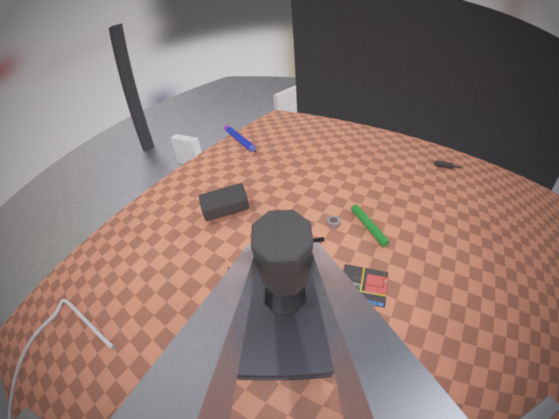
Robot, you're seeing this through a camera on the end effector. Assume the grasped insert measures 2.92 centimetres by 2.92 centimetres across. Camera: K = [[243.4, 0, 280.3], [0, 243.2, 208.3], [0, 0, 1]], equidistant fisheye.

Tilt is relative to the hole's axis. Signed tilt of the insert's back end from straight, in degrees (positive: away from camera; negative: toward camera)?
-10°
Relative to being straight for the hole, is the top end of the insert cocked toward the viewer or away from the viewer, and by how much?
Toward the viewer, 10°
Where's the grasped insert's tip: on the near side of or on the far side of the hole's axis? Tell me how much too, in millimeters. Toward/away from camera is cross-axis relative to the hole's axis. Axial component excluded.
2.1 mm to the far side
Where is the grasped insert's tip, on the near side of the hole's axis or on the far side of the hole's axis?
far side
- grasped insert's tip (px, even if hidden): (285, 274)
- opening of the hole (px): (285, 294)
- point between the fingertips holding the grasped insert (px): (283, 251)
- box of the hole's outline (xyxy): [264, 277, 306, 313]
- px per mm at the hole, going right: 1.4
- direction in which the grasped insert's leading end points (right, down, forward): [0.05, 0.63, 0.78]
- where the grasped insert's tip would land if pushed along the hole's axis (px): (286, 292)
